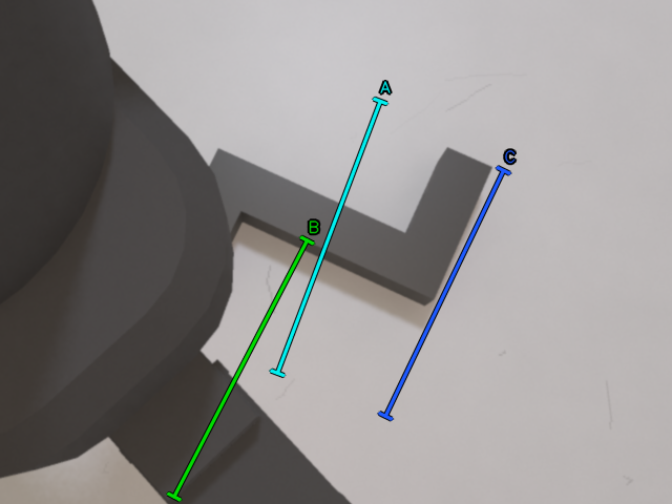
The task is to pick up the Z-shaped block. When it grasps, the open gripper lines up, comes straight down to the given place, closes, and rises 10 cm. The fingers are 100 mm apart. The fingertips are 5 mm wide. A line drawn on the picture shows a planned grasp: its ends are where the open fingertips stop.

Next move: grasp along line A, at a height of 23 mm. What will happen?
The fingers miss it, and close on air.
